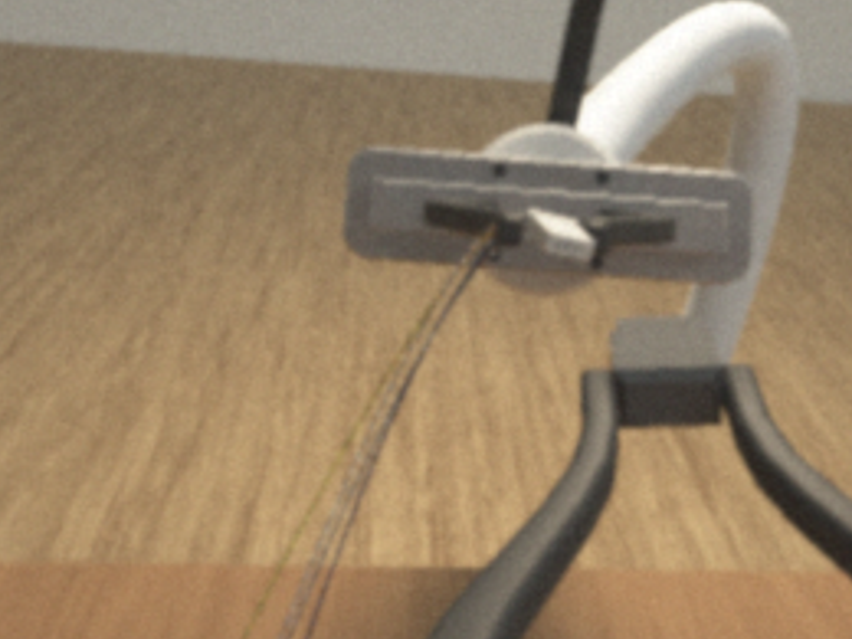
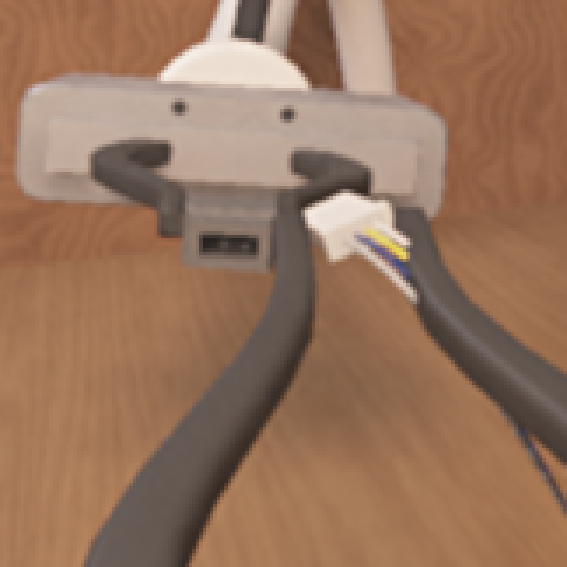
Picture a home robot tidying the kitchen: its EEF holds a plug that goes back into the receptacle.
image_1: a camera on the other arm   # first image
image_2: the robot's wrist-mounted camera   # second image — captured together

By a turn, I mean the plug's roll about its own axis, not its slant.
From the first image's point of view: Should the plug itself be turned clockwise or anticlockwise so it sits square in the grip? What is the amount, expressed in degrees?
anticlockwise, 16 degrees
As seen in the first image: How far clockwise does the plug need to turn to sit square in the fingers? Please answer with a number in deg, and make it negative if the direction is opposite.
-16
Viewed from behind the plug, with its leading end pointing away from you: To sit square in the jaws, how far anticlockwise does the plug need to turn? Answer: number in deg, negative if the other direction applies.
-16
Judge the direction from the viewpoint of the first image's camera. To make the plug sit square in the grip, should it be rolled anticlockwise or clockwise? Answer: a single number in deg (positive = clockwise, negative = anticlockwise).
-16
